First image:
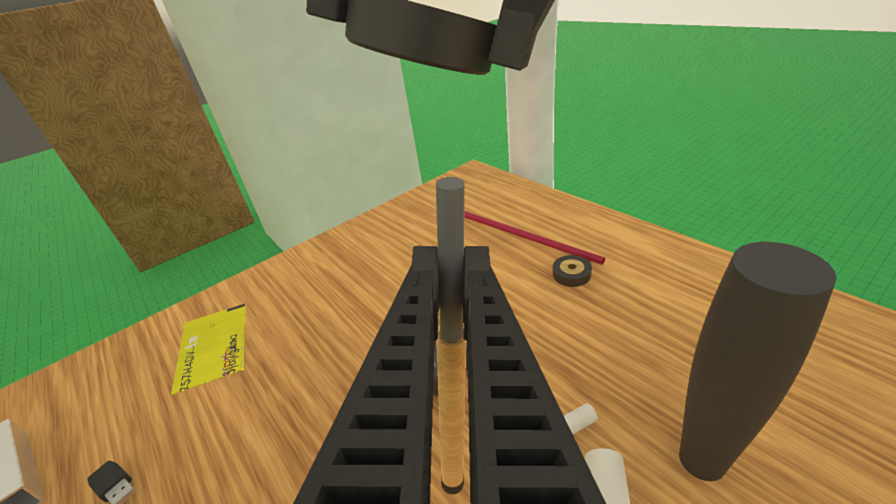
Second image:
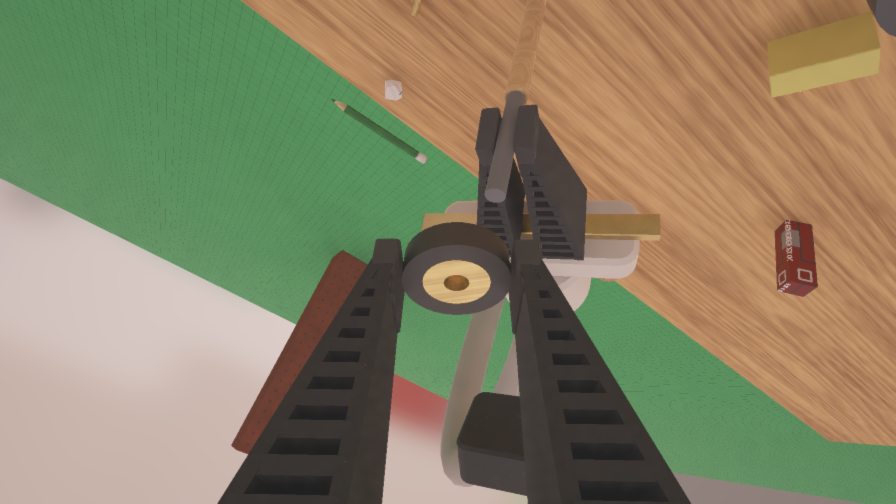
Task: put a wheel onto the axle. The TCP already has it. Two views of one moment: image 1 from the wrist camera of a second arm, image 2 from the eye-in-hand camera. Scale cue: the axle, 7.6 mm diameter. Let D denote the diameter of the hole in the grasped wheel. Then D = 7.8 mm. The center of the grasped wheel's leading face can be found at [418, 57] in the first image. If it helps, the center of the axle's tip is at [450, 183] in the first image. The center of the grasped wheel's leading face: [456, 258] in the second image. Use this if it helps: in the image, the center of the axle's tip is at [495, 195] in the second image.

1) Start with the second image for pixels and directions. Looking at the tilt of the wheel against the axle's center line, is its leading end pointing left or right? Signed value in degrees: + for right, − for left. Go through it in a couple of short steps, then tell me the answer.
Leading end at [456, 258]
10 mm back along its center line: [456, 283]
If it were straight, that would be at [449, 285]
The difference has a component of 5.9 px right
At about 3.29 px/mm, that's 5.9 / 3.29 = 1.8 mm
Its back end leans asin(1.8 / 10) = 10° that way, so its leading end points left
=> -10

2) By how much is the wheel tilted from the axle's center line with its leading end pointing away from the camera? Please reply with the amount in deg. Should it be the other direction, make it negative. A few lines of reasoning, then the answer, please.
Leading end at [456, 258]
10 mm back along its center line: [456, 283]
If it were straight, that would be at [449, 285]
The difference has a component of 3.0 px toward the camera
At about 1.56 px/mm, that's 3.0 / 1.56 = 1.9 mm
Its back end leans asin(1.9 / 10) = 11° that way, so its leading end points away from the camera
=> 11

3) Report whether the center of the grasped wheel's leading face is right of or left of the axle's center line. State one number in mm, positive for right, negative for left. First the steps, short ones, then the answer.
Leading end at [456, 258], axle at [495, 195]
Gap along the axis ≈ 29.8 mm
Pushed straight on, it lands at [474, 189]
Its miss has a component of 21.9 px left
Scale that way ≈ 2.82 px/mm
Offset = 21.9 / 2.82 = 7.8 mm
=> -7.8
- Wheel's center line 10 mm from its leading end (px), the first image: [427, 7]
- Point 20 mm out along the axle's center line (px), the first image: [449, 104]
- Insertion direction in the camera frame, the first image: [0.01, 0.82, 0.57]
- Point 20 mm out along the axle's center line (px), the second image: [485, 241]
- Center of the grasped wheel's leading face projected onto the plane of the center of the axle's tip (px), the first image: [424, 177]

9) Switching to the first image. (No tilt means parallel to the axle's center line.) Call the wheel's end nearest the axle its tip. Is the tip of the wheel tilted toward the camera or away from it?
toward

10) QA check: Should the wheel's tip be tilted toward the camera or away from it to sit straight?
The tip should be tilted 7° away from the camera.
